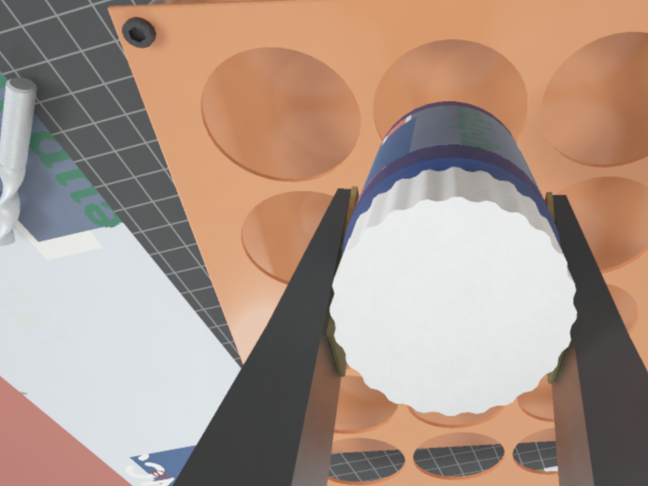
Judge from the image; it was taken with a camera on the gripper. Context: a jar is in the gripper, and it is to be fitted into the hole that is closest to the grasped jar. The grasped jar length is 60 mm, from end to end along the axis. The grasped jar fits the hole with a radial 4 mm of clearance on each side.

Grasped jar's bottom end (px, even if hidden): [448, 171]
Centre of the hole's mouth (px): [451, 112]
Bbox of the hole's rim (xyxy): [372, 39, 528, 174]
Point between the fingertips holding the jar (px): [451, 214]
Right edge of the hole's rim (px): [528, 105]
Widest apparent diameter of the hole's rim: 156 px
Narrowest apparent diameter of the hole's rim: 134 px
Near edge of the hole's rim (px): [444, 39]
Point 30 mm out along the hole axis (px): [458, 184]
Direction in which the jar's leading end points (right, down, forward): [0.00, -0.31, 0.95]
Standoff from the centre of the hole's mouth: 27.2 mm
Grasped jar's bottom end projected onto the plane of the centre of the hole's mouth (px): [443, 107]
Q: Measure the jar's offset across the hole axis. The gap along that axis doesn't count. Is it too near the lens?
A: Yes
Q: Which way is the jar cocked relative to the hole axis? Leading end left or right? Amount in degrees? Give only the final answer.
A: 1° right
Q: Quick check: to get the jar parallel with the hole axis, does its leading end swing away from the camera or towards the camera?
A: Towards
